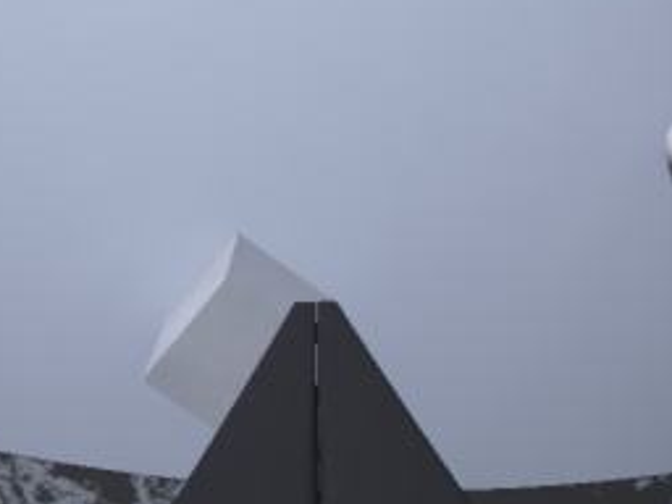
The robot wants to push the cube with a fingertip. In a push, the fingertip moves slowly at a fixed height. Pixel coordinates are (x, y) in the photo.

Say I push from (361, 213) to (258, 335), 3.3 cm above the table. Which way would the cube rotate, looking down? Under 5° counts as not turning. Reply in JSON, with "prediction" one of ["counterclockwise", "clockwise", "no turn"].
{"prediction": "no turn"}
